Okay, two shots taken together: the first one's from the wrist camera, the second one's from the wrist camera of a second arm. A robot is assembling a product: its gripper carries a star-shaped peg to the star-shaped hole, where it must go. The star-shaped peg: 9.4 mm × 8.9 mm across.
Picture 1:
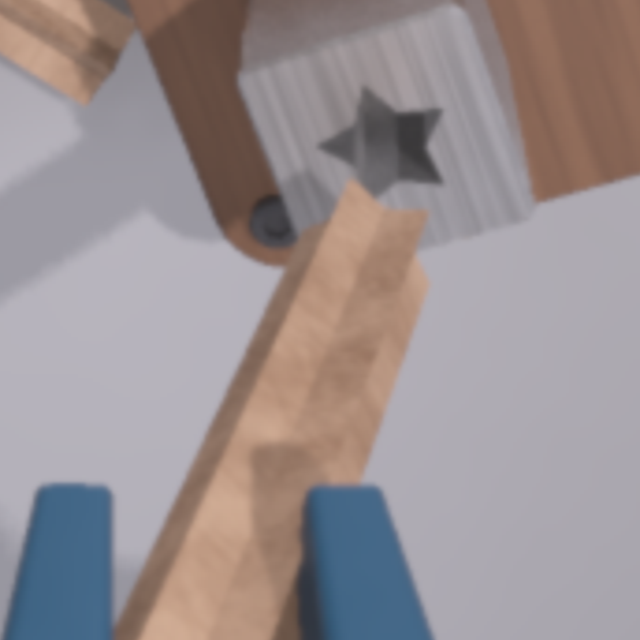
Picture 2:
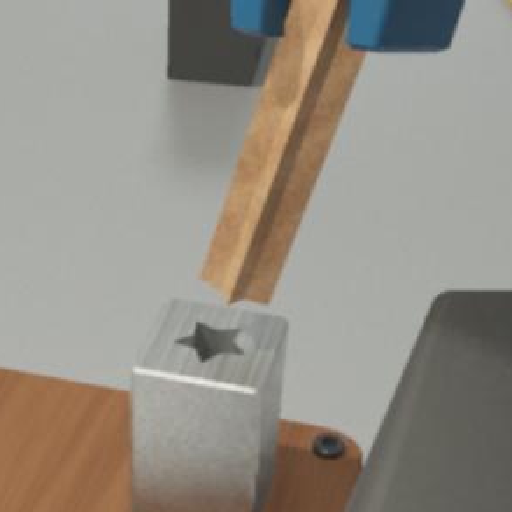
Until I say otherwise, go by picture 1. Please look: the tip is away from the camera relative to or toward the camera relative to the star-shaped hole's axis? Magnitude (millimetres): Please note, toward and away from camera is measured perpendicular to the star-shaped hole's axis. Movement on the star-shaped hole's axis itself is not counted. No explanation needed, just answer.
away, 4 mm

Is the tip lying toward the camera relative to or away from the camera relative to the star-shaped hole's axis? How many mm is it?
away, 4 mm

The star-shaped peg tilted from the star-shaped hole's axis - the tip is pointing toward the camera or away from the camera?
toward

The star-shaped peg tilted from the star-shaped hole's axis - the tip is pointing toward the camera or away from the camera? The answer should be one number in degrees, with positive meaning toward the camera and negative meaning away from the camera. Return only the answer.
4

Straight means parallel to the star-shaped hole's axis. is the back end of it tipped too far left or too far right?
left

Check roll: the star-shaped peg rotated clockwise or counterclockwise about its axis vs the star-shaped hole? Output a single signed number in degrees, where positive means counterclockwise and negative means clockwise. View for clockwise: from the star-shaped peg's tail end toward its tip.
-1

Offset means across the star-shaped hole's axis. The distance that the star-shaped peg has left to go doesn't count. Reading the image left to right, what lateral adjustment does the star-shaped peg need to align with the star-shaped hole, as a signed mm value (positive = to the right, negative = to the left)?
+1 mm

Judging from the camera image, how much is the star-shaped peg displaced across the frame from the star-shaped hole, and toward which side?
1 mm toward the left
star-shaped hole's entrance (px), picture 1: (386, 146)
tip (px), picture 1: (373, 237)
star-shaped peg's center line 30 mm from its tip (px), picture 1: (256, 521)
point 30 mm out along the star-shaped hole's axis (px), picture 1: (394, 373)
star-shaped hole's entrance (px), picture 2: (211, 341)
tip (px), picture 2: (236, 286)
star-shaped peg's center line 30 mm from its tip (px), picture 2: (312, 76)
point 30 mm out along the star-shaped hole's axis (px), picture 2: (222, 125)
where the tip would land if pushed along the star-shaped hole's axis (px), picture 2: (233, 331)
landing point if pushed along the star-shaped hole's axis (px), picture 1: (372, 193)

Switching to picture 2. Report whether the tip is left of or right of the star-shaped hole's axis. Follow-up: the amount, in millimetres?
right, 3 mm

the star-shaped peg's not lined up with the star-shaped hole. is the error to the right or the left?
to the right
